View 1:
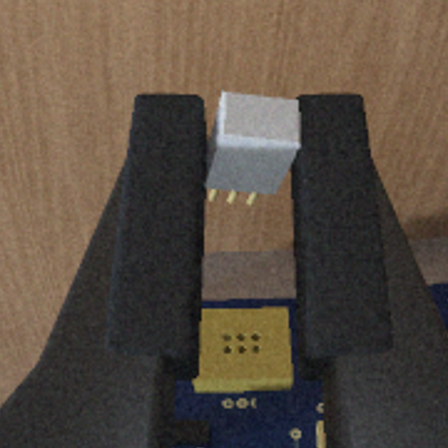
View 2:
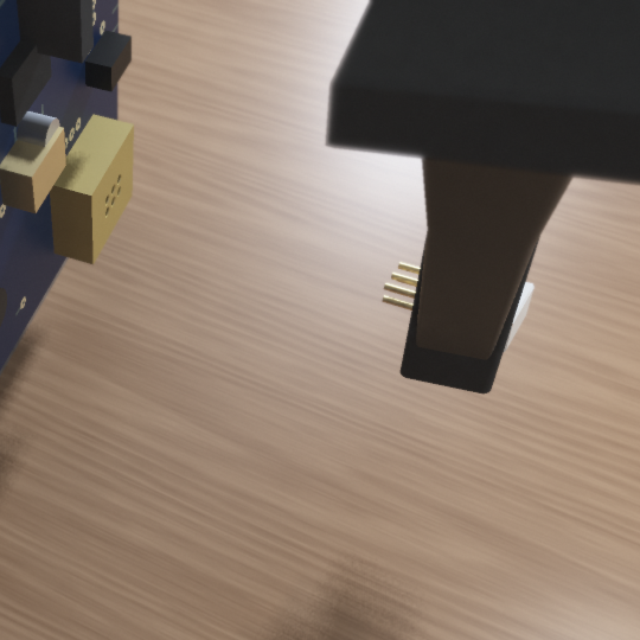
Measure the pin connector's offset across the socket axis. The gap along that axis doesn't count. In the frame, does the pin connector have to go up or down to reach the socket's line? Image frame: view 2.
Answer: It has to go up in the frame.

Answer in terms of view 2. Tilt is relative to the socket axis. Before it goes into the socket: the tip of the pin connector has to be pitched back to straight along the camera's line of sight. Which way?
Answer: Toward the lens

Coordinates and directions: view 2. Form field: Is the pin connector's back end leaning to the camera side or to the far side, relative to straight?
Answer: The back end leans 15° to the camera side.

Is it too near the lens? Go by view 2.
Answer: No
